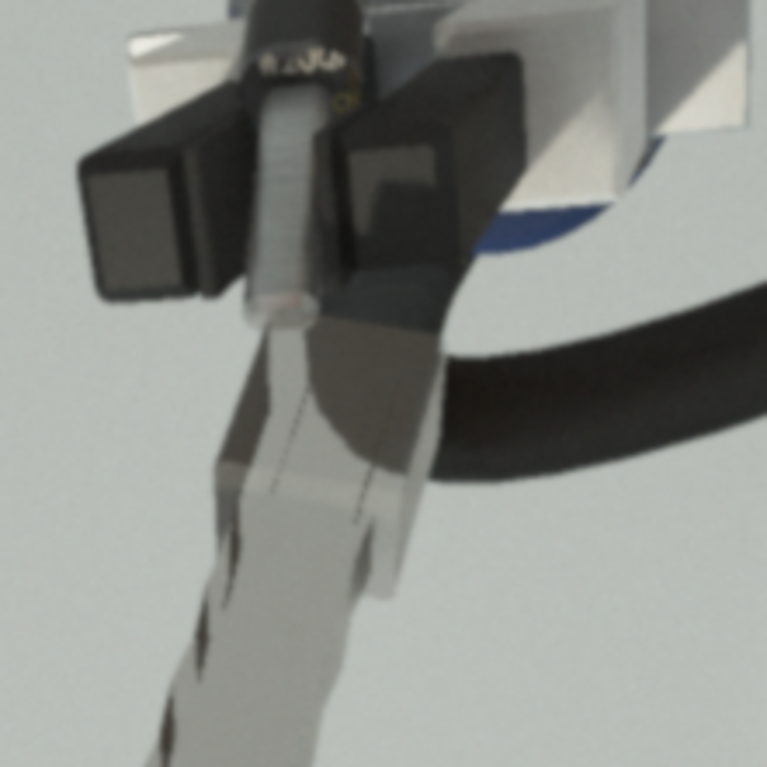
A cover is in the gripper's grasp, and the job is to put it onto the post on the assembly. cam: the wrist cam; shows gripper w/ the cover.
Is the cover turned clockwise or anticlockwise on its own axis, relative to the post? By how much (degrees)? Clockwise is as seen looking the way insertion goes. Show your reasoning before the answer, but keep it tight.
Across its leading end, its midline runs from (270, 363) to (442, 392)
Matched to the post, that would run from (271, 375) to (442, 381)
So it's rolled about 9° clockwise
=> clockwise, 9 degrees
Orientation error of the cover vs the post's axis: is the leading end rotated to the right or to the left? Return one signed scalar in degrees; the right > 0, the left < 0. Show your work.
Leading end at (356, 378)
30 mm back along its center line: (276, 621)
If it were straight, that would be at (343, 622)
The difference has a component of 66.6 px to the left
At about 12.19 px/mm, that's 66.6 / 12.19 = 5.5 mm
Its back end leans asin(5.5 / 30) = 11° that way, so its leading end points to the right
=> 11
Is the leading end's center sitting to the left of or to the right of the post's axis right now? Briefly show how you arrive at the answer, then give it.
Leading end at (356, 378), post at (279, 319)
Gap along the axis ≈ 8.3 mm
Pushed straight on, it lands at (359, 318)
Its miss has a component of 79.3 px to the right
Scale that way ≈ 10.79 px/mm
Offset = 79.3 / 10.79 = 7.3 mm
=> right
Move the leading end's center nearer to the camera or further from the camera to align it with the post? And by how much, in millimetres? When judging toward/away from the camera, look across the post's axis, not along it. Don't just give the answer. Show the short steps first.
Leading end at (356, 378), post at (279, 319)
Gap along the axis ≈ 8.3 mm
Pushed straight on, it lands at (359, 318)
Its miss has a component of 7.2 px nearer to the camera
Scale that way ≈ 9.25 px/mm
Offset = 7.2 / 9.25 = 0.8 mm
=> further, 0.8 mm
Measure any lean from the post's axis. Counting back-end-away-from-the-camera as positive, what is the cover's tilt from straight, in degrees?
2 degrees
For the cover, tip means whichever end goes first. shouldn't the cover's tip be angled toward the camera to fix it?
no
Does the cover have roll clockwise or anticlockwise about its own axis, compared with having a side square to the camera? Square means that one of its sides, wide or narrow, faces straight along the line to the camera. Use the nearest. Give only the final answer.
anticlockwise
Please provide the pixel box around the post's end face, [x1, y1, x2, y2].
[251, 309, 307, 329]
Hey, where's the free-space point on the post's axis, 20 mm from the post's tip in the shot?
(266, 468)
